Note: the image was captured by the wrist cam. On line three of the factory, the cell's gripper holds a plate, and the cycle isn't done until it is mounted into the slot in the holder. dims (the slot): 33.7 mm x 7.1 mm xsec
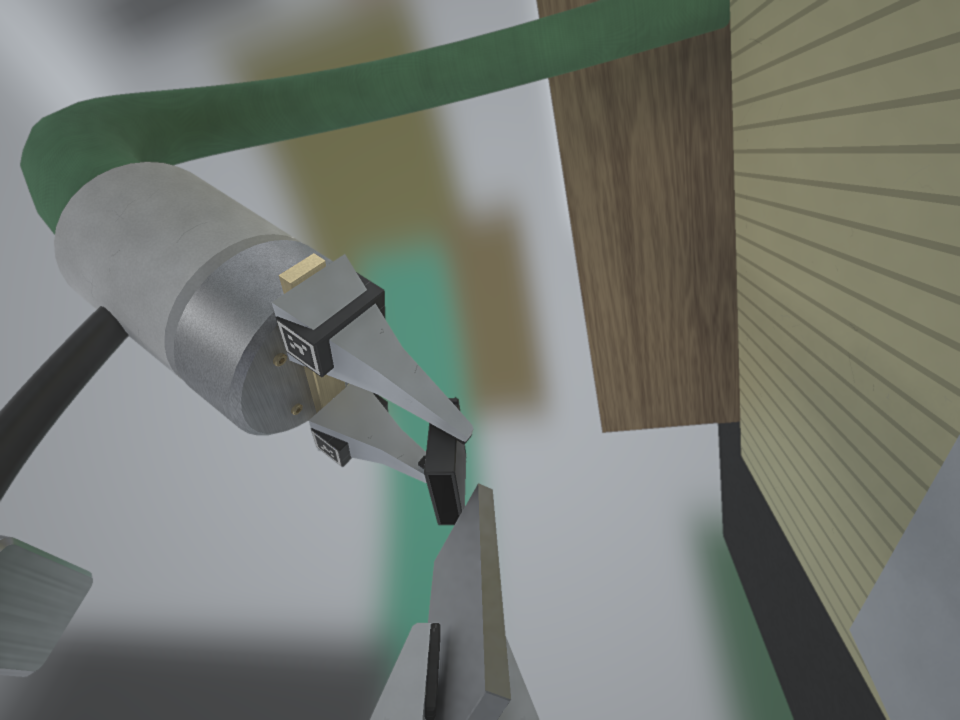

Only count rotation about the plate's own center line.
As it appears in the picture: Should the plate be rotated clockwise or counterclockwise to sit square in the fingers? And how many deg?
counterclockwise, 25 deg
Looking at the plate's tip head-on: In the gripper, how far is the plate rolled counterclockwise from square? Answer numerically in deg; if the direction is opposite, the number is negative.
25
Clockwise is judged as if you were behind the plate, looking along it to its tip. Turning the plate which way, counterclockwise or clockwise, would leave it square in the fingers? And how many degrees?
counterclockwise, 25 deg
